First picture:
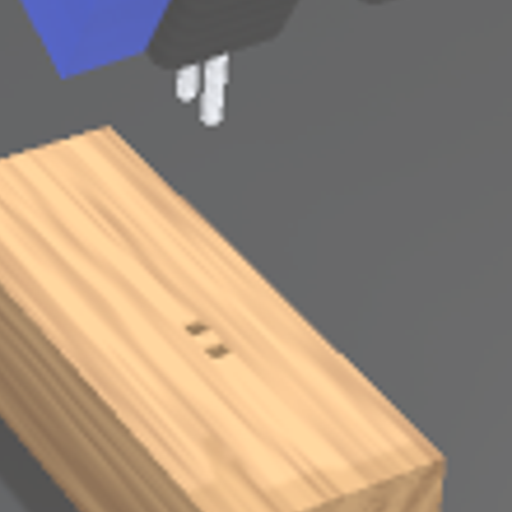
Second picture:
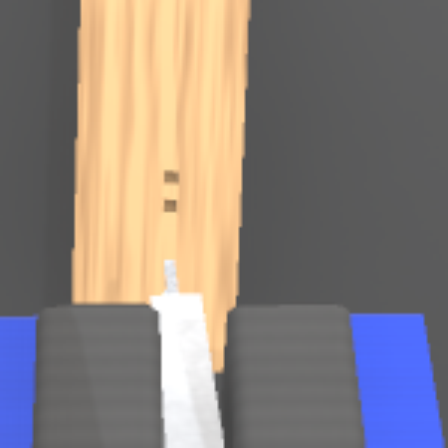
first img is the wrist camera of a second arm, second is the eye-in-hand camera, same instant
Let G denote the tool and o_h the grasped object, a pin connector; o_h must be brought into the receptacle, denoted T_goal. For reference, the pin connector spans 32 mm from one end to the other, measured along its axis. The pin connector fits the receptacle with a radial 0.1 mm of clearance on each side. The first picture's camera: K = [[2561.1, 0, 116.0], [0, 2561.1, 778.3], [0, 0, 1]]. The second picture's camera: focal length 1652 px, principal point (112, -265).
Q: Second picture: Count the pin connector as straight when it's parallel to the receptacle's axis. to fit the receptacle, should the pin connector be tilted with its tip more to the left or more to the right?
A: right

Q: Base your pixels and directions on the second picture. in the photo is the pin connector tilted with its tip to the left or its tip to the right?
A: left

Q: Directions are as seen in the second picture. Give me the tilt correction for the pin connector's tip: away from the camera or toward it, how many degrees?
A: Away from the camera, 5°

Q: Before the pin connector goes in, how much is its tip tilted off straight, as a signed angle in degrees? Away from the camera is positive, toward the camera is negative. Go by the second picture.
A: -5°

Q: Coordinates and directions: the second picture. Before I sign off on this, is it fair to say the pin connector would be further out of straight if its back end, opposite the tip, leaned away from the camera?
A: Yes
